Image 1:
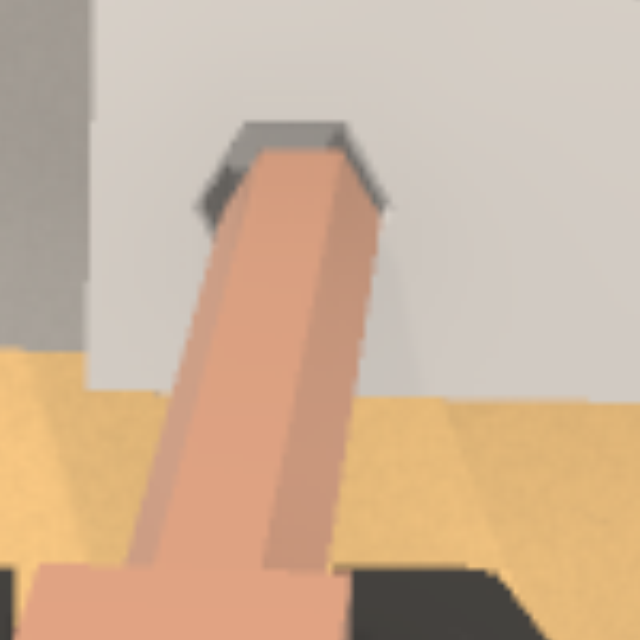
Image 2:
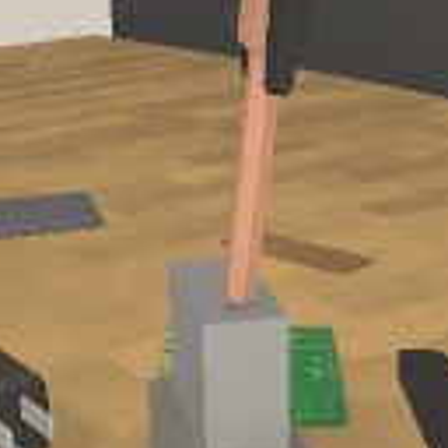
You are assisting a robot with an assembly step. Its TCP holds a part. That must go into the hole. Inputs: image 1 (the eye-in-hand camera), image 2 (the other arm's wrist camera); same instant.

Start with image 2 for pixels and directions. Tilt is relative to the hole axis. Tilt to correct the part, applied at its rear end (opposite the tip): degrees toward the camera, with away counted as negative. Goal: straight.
-4°
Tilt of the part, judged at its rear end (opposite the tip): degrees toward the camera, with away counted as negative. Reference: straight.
4°
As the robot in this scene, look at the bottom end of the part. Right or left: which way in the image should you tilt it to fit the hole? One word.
right
